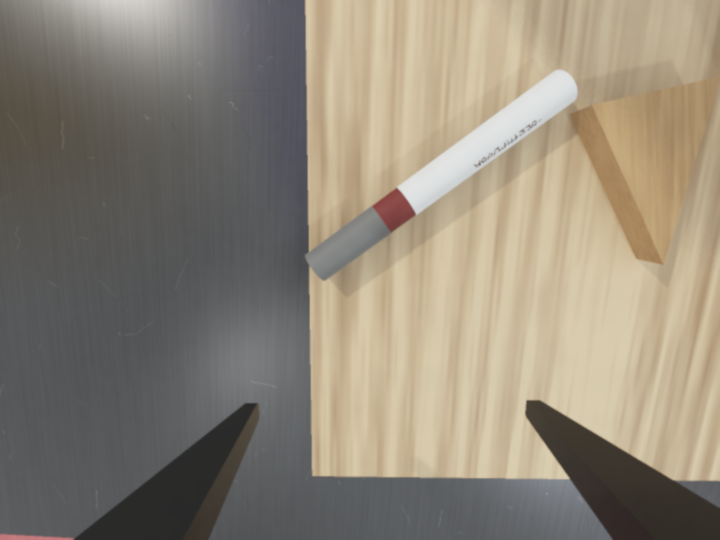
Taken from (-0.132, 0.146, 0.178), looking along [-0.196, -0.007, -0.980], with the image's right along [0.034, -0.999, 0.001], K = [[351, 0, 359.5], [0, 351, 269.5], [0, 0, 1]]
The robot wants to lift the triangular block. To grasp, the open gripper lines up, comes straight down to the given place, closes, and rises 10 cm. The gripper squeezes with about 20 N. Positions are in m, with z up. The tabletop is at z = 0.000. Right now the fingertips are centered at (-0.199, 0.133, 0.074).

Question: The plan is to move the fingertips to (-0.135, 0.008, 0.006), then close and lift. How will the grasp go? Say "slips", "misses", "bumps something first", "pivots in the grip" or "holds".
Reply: holds

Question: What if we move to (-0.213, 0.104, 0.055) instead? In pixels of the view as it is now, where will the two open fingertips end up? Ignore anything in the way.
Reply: (346, 416) and (571, 413)

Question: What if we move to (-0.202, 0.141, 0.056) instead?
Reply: (250, 387) and (481, 384)
